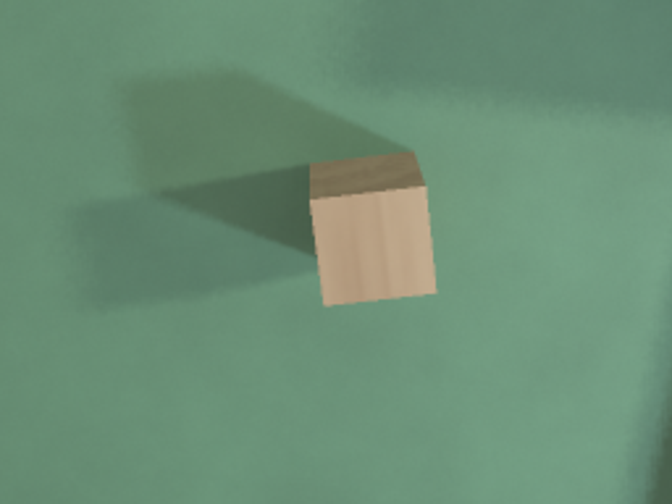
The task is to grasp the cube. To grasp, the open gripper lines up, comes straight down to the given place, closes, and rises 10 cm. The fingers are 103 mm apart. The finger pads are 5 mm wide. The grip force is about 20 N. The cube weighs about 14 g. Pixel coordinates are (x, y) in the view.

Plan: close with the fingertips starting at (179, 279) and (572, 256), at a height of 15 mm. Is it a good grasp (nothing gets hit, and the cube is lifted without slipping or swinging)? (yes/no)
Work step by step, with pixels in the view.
Way in: clear.
The fingers overlap it by 13 mm from their tips.
Width at the pads: 28 mm
Once gripped, the pads press on it head-on.
Weight: about 14 g
Center of mass: (370, 225), 12 mm horizontally from the middle of where it's gripped
The pads can hold that.
Answer: yes
